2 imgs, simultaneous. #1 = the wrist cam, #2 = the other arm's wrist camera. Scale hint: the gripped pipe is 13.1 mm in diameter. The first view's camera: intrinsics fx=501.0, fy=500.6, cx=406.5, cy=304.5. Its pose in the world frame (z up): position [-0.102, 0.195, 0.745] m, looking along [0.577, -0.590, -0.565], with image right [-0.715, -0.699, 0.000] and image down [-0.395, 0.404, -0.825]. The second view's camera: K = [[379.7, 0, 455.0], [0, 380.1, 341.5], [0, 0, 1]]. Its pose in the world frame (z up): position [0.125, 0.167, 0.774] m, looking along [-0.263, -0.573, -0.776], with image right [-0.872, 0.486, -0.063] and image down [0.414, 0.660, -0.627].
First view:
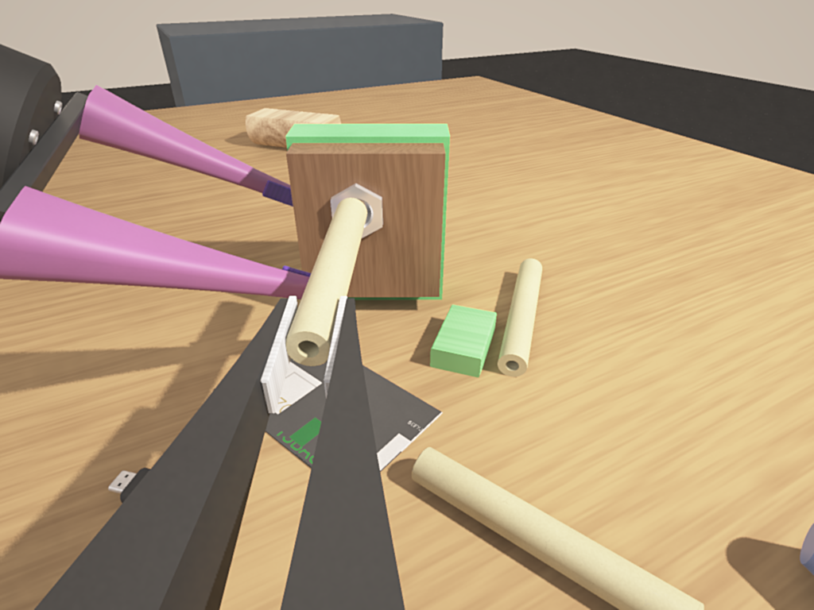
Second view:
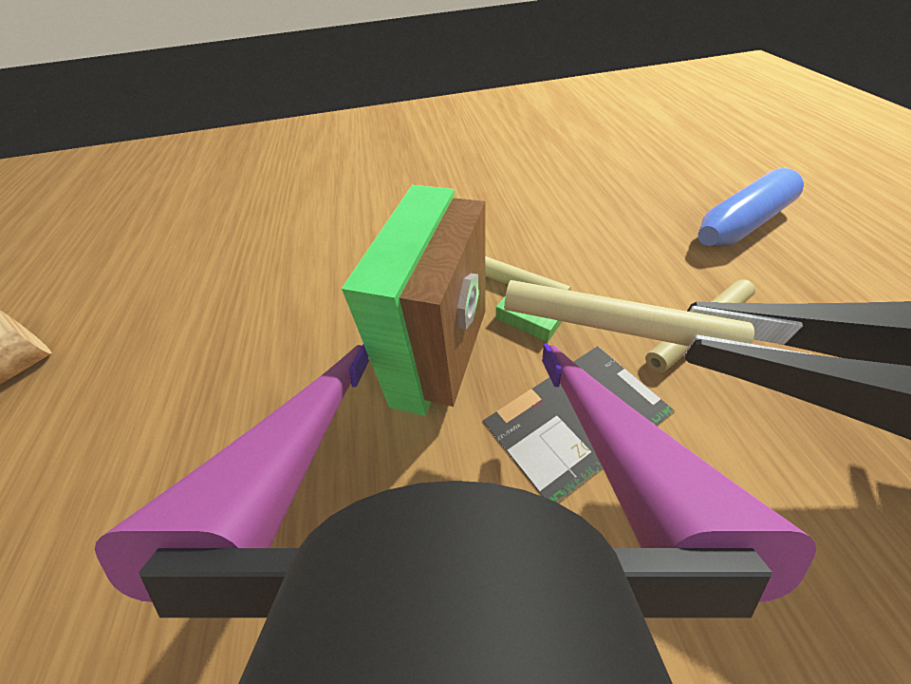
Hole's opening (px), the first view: (356, 213)
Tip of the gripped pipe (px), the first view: (351, 212)
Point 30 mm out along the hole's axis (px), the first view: (350, 244)
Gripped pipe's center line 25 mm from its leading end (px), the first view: (343, 239)
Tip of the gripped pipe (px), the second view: (507, 295)
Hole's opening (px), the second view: (472, 301)
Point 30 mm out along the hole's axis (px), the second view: (537, 312)
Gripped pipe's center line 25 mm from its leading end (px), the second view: (566, 306)
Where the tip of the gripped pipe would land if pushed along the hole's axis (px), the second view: (471, 289)
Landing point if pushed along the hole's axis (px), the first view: (355, 197)
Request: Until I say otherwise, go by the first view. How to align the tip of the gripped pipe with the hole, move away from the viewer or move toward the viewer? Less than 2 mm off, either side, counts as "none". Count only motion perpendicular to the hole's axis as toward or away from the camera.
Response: Away
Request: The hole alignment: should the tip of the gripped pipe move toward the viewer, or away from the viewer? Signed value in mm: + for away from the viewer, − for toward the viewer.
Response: 8
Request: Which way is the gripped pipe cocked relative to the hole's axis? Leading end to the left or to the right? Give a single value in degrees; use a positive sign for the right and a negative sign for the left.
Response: 2
